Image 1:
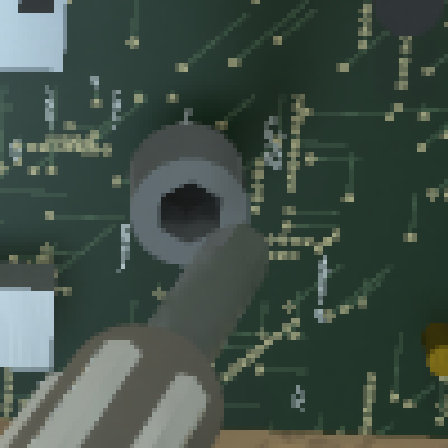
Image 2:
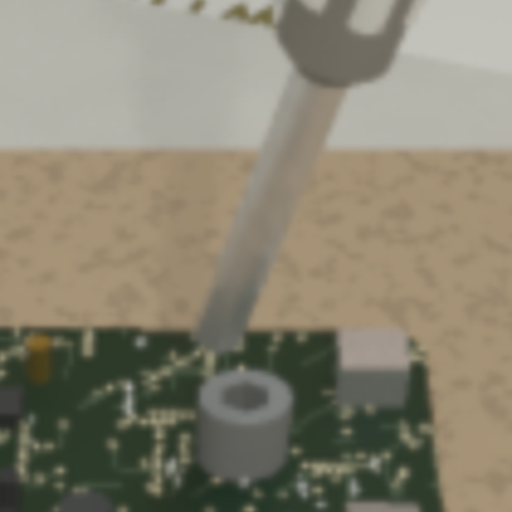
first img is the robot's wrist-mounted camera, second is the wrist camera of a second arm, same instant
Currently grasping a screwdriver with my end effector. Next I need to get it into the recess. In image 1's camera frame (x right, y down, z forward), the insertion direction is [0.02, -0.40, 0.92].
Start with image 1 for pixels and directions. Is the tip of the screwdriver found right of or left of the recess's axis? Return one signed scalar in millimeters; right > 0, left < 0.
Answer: 5
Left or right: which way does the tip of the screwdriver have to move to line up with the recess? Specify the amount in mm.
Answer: left, 5 mm
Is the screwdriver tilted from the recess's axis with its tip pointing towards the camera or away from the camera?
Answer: away
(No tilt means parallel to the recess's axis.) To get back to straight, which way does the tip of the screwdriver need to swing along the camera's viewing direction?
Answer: Toward the camera
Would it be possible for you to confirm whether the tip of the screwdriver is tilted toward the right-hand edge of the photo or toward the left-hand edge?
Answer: It is tilted toward the right-hand edge.
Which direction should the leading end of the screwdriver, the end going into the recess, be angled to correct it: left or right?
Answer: left
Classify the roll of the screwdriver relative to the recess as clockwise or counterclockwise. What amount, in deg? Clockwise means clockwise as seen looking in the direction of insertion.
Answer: counterclockwise, 0.2°
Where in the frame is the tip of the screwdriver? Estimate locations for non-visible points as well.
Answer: (239, 251)
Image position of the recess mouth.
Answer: (189, 213)
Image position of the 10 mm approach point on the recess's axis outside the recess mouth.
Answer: (193, 255)
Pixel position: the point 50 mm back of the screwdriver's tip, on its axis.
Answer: (130, 420)
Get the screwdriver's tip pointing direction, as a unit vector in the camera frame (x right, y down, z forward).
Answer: [0.26, -0.24, 0.93]
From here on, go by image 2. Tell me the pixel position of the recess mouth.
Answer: (245, 396)
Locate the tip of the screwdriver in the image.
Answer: (214, 338)
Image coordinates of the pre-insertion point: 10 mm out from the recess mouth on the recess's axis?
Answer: (250, 332)
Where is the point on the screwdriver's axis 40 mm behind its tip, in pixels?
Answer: (318, 83)
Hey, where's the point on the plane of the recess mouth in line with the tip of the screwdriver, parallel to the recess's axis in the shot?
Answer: (210, 397)
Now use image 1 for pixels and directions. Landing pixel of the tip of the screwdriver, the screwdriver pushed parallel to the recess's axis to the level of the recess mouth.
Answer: (234, 212)
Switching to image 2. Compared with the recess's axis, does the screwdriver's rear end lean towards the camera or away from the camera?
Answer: towards
